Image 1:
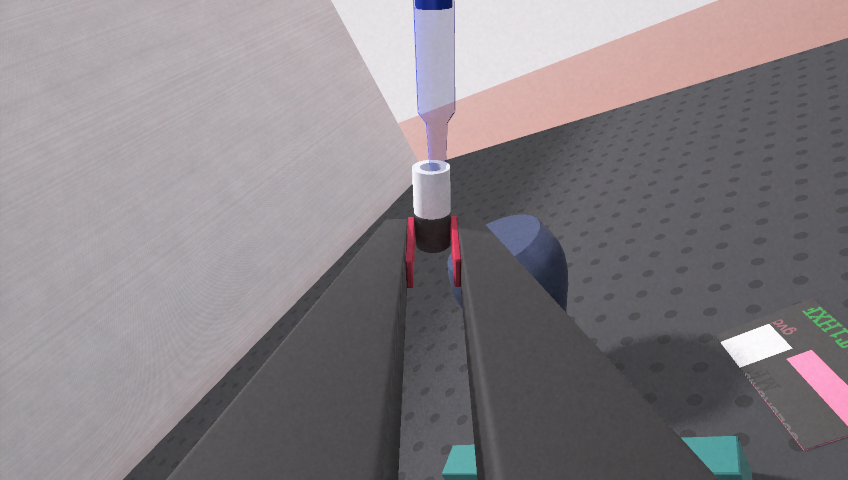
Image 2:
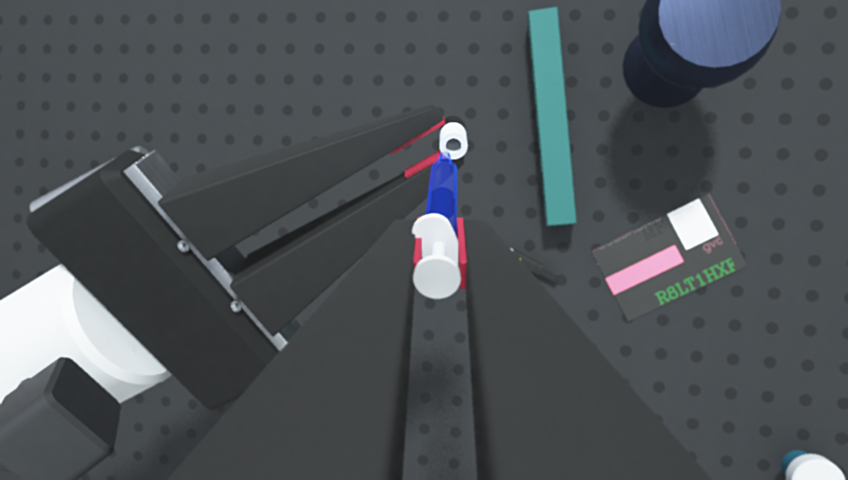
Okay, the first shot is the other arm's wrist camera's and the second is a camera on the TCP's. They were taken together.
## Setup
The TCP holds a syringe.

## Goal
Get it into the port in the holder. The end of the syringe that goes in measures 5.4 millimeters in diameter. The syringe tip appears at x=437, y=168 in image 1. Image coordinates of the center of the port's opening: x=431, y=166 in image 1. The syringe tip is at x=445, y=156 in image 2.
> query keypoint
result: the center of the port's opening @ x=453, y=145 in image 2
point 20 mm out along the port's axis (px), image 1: x=429, y=91
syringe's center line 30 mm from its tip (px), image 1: x=434, y=48
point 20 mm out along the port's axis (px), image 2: x=454, y=164
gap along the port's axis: 1.5 mm
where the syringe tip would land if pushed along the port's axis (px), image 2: x=445, y=155
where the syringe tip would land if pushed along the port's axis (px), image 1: x=437, y=173
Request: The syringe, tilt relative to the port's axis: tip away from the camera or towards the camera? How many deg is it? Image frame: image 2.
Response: 0°
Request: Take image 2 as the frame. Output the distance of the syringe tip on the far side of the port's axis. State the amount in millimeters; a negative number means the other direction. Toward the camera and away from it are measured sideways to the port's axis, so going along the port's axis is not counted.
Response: +3.6
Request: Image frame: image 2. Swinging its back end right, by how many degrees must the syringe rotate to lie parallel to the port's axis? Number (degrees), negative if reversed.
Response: +1
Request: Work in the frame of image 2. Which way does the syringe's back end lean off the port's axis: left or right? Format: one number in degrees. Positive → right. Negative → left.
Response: -1
